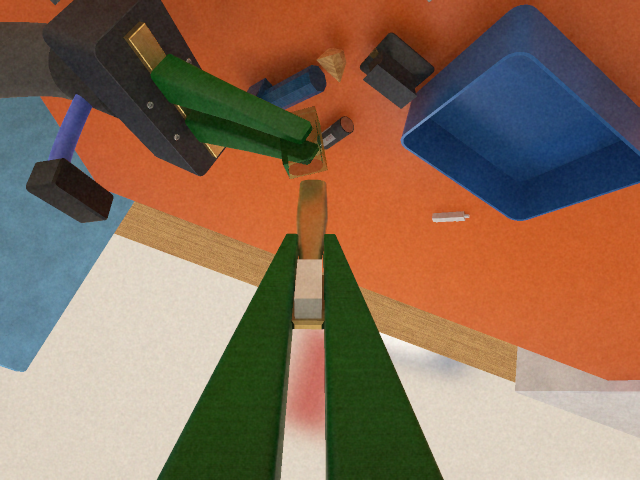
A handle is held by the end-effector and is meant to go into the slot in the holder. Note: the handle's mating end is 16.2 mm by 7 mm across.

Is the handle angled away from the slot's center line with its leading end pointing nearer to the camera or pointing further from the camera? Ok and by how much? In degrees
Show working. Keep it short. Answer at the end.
If it were straight, the handle would be seen about 54° from end-on
It's seen about 25° from end-on
Its back end leans 54 - 25 = 29° nearer to the camera, so its leading end points further from the camera
Answer: 29° further
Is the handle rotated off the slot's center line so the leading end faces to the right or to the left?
Right
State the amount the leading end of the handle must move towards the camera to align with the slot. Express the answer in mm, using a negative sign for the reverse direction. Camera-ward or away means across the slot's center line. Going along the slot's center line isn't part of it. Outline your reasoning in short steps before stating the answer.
Leading end at (313, 182), slot at (305, 167)
Gap along the axis ≈ 12.8 mm
Pushed straight in, it lands at (310, 166)
Its miss has a component of 0.9 px nearer to the camera
Scale that way ≈ 1.03 px/mm
Offset = 0.9 / 1.03 = 0.9 mm
Answer: -0.9
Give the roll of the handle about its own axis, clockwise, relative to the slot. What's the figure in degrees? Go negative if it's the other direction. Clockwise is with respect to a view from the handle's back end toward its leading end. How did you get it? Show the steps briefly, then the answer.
Across its leading end, its midline runs from (305, 182) to (321, 182)
Matched to the slot, that would run from (305, 184) to (321, 181)
So it's rolled about 15° clockwise
Answer: 15
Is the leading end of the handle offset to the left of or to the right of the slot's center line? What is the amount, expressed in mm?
3.2 mm right
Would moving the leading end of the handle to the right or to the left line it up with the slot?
Left
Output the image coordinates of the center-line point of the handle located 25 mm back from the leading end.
(312, 202)
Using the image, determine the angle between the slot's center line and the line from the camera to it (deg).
52
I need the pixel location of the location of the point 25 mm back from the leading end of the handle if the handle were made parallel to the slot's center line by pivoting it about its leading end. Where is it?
(318, 218)
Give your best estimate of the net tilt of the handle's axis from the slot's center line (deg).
30
